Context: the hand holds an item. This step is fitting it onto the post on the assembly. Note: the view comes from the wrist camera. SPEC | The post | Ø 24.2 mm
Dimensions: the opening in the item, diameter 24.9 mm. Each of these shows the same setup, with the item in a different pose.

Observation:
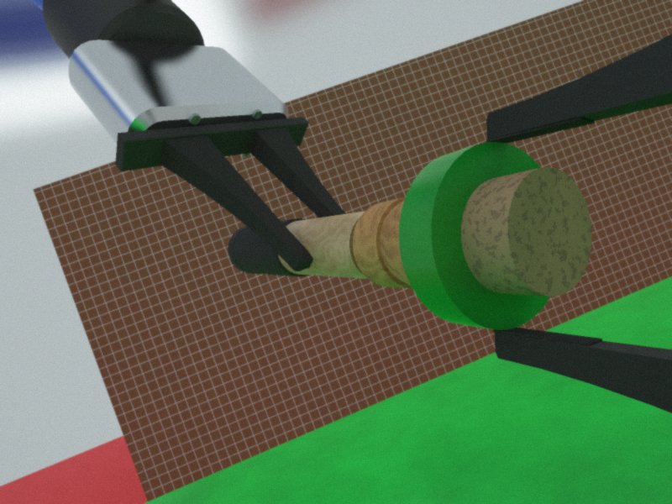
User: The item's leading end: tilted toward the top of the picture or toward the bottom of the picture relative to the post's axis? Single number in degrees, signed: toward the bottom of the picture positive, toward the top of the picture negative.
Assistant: +1
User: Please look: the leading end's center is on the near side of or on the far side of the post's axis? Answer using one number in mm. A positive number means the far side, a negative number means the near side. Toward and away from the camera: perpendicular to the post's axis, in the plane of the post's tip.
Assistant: 0.0
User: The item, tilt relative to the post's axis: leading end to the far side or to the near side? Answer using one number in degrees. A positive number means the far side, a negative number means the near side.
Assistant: +4
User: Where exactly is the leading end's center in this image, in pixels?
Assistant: (388,244)
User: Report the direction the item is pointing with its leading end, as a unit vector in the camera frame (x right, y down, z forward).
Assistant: [-0.48, 0.03, 0.88]

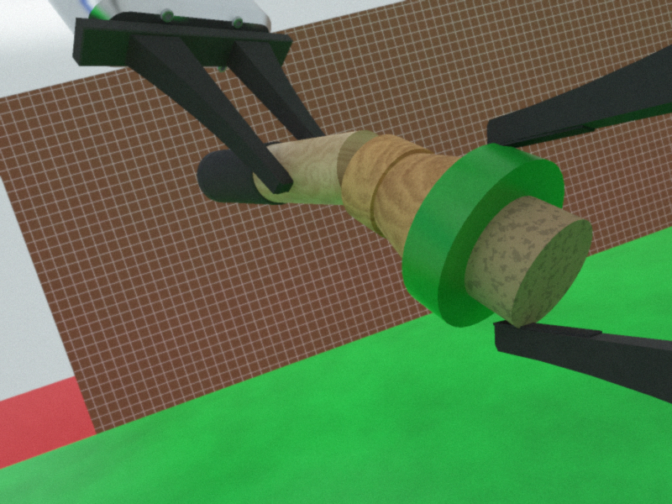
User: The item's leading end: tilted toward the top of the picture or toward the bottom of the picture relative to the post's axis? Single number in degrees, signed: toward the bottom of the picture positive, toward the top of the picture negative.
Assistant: -22
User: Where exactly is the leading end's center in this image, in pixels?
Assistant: (377,178)
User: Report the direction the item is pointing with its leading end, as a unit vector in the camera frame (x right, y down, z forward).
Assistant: [-0.58, -0.47, 0.67]

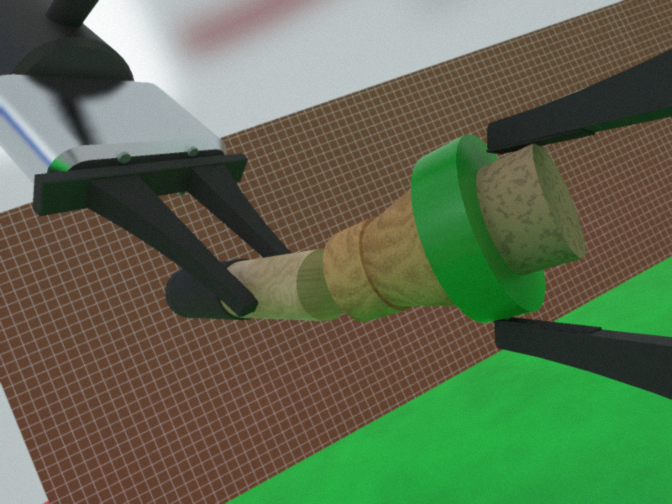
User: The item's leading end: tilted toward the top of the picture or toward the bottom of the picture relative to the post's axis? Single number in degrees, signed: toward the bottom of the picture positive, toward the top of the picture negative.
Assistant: +13
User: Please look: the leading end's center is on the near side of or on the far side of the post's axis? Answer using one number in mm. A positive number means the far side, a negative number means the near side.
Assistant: -0.4
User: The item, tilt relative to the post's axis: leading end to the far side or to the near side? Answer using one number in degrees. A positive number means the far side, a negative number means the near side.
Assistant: -10
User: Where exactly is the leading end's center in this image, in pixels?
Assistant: (354,276)
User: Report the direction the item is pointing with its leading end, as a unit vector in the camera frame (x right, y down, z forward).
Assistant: [-0.73, 0.32, 0.60]

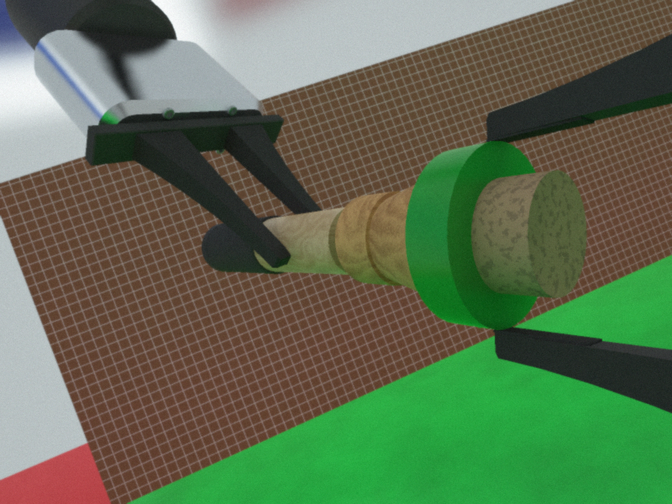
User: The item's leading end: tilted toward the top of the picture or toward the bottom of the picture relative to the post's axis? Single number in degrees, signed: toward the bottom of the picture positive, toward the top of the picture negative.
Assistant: -1
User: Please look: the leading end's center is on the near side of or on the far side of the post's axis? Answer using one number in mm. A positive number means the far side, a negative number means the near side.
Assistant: -3.6
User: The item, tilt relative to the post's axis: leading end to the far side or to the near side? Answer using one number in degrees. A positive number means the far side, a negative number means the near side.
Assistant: -2
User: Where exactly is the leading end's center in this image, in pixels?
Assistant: (368,239)
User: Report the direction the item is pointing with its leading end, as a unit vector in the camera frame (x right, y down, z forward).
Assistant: [-0.63, 0.00, 0.78]

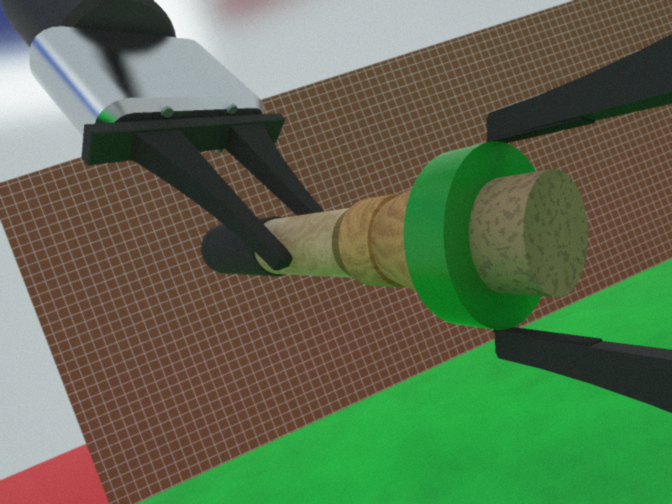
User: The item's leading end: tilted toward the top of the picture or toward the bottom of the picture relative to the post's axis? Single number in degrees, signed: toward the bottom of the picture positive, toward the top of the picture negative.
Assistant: 0
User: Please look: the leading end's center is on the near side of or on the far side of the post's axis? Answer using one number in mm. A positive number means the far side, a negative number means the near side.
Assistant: 0.0
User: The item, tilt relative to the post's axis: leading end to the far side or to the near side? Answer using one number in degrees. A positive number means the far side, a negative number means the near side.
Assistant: 0
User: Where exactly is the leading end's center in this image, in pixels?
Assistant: (372,241)
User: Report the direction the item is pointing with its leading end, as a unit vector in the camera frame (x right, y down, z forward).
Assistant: [-0.60, 0.01, 0.80]

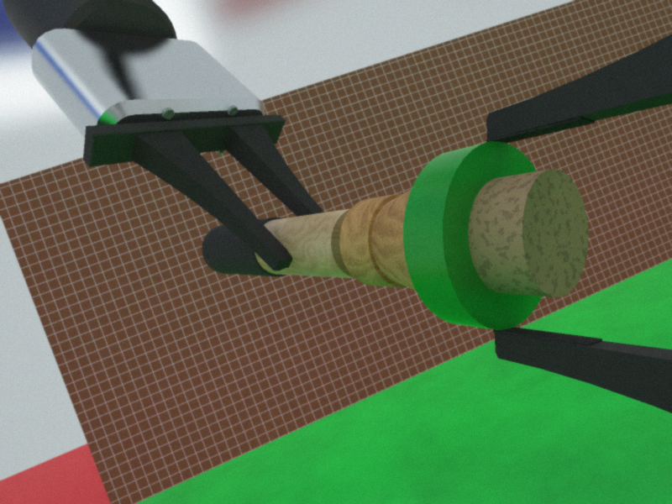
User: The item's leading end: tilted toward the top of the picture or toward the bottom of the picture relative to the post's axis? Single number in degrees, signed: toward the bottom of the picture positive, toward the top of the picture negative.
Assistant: 0
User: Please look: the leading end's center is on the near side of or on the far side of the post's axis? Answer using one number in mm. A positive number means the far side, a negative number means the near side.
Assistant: 0.0
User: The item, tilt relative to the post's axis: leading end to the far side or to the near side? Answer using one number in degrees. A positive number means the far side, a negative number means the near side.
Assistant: 0
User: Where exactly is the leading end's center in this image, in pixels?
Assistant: (373,242)
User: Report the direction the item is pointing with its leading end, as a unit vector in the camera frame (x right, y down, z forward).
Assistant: [-0.59, 0.01, 0.81]

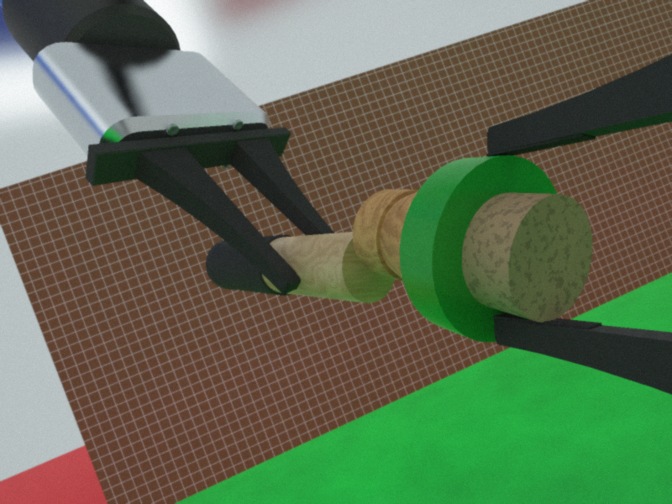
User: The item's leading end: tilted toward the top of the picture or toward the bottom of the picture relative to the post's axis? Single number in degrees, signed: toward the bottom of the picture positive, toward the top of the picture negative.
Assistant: -8
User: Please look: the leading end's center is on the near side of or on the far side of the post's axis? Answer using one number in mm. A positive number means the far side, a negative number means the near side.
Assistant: +5.8
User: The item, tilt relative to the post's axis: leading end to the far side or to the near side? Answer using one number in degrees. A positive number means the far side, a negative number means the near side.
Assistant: +8
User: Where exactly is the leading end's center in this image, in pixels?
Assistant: (388,232)
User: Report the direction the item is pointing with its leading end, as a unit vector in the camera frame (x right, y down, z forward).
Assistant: [-0.48, -0.13, 0.87]
